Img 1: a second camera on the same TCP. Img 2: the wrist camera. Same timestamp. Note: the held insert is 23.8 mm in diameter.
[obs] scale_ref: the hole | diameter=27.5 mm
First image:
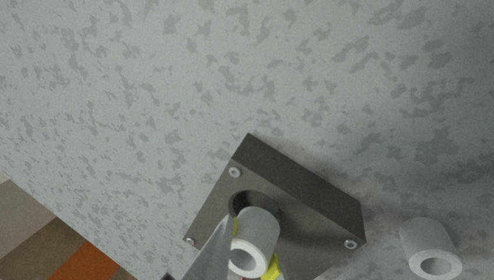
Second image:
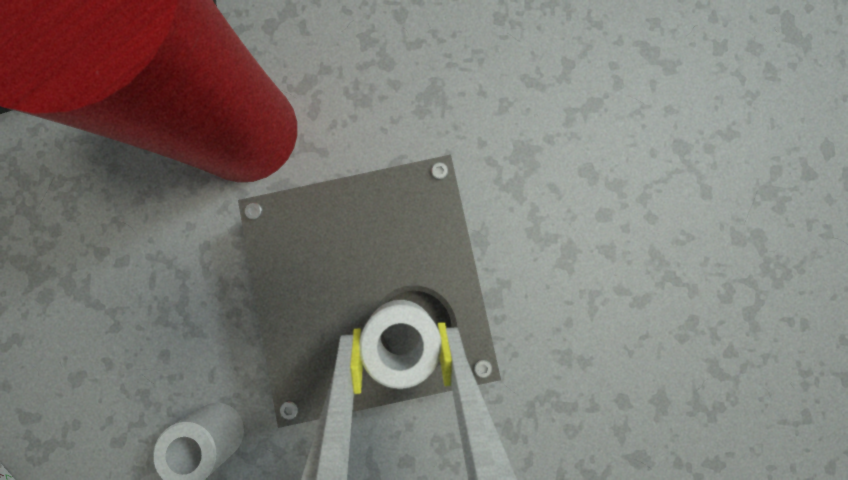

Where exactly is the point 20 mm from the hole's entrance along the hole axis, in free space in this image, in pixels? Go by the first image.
x=243, y=241
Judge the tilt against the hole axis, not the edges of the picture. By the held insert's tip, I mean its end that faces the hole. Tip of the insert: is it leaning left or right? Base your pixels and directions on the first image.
Right.
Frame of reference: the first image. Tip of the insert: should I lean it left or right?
Left.
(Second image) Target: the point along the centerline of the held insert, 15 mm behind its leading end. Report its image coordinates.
x=400, y=342
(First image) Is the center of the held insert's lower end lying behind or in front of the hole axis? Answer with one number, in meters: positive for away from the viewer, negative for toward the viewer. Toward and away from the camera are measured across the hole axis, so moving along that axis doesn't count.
0.0011
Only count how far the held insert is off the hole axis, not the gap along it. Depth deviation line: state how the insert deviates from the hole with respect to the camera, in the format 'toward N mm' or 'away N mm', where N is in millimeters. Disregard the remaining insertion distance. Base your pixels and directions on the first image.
away 1.1 mm
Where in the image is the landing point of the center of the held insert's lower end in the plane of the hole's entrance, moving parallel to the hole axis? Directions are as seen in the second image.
x=401, y=332
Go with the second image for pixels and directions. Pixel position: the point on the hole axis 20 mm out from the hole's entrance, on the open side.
x=410, y=338
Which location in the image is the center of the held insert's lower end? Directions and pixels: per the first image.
x=258, y=224
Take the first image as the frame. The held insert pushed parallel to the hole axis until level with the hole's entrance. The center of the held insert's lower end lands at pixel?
x=261, y=216
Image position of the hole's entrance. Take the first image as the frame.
x=254, y=212
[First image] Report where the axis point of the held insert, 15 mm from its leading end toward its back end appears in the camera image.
x=248, y=246
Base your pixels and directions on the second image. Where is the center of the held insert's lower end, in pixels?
x=400, y=334
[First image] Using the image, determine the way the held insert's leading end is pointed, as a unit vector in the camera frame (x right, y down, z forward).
[0.35, -0.39, 0.85]
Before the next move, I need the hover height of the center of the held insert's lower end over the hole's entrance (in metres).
0.0062
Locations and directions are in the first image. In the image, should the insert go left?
Yes
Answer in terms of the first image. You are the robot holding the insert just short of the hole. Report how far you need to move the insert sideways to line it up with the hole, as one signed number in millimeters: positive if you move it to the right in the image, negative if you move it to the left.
-4.4 mm
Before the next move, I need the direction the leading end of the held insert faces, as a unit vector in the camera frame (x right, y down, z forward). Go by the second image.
[-0.07, 0.09, 0.99]
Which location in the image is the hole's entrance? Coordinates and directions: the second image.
x=413, y=329
